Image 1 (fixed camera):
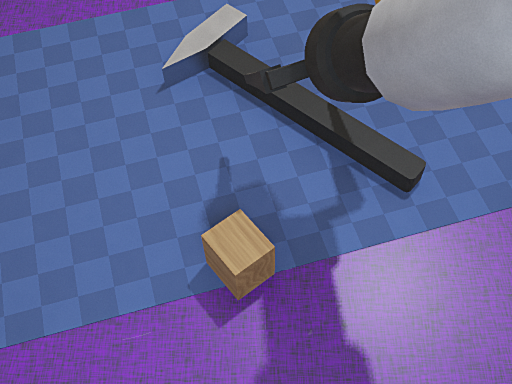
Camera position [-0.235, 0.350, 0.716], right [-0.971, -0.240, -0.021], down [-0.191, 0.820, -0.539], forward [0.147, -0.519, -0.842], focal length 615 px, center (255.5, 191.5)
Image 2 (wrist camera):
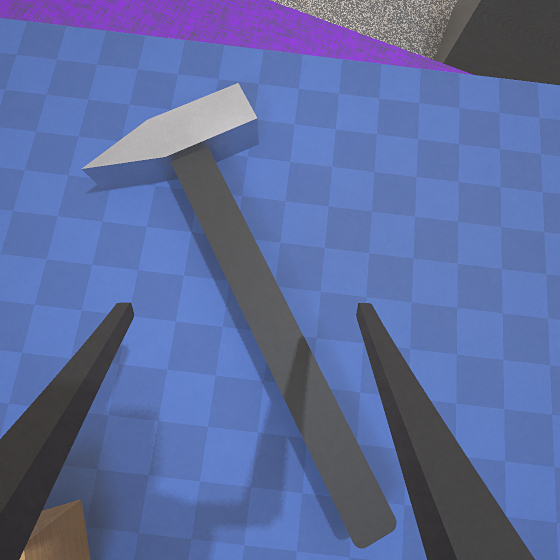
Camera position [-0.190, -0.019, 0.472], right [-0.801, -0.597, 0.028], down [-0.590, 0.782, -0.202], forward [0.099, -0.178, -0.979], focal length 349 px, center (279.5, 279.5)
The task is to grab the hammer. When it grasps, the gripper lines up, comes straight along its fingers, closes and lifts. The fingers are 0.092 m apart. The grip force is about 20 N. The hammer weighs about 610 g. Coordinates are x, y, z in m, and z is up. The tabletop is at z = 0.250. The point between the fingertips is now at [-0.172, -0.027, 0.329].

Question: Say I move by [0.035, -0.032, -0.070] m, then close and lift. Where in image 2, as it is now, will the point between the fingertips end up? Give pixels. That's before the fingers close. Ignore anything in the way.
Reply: [240, 249]

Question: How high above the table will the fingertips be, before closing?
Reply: 0.009 m

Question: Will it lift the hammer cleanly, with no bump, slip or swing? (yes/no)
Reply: no
